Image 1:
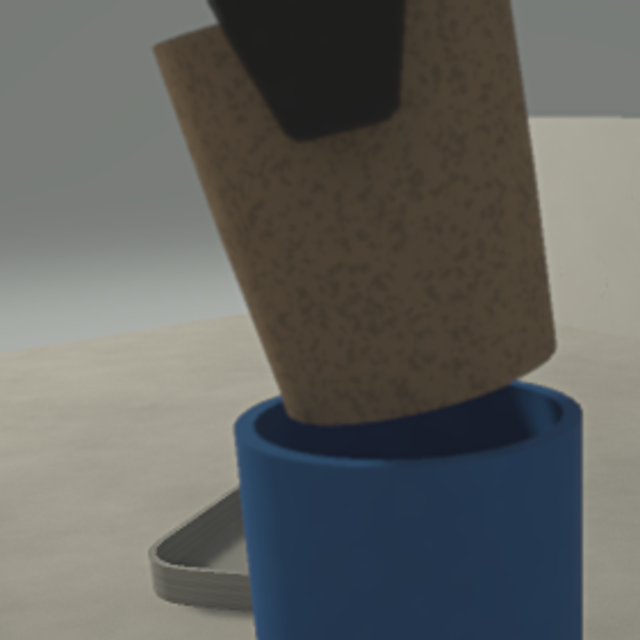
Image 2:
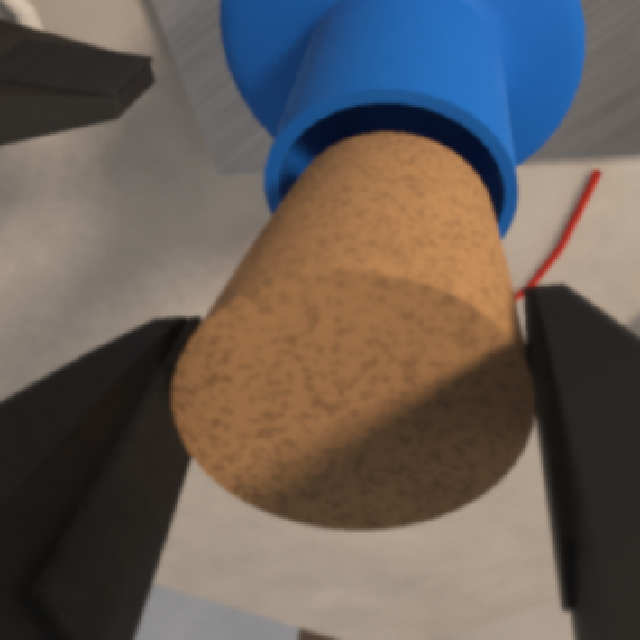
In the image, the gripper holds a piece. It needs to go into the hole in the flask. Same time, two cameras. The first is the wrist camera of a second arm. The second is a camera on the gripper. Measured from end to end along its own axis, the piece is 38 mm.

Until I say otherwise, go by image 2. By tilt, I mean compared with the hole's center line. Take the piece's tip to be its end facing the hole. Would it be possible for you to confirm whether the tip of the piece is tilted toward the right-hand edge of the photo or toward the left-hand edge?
It is tilted toward the right-hand edge.
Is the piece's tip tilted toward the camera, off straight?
No.
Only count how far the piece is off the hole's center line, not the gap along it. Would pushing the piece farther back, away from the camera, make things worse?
Yes
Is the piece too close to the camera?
No.
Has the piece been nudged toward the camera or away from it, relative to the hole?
Away from it
